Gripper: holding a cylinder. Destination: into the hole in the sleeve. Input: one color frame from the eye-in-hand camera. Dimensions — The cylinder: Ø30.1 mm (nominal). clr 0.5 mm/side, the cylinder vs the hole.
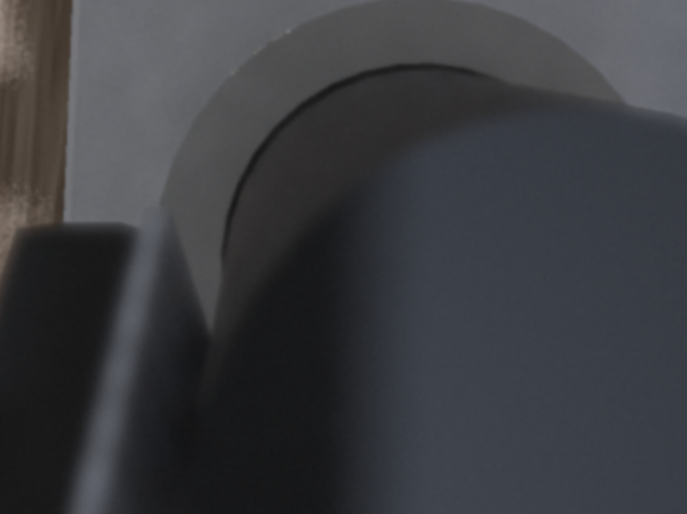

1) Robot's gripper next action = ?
It's lined up and straight, so guide it straight in.
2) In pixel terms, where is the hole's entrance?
(420, 258)
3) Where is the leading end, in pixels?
(424, 263)
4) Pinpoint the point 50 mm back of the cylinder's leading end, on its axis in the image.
(567, 469)
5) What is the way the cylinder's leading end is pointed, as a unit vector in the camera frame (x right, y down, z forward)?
[-0.16, -0.08, 0.98]
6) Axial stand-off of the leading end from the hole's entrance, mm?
Can't tell exactly when looking along the axis: probably 0 to 8 mm. A side view would settle it.
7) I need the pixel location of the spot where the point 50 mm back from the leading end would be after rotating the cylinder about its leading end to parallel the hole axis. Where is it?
(567, 465)
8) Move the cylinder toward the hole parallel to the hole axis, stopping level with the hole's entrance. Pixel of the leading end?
(420, 259)
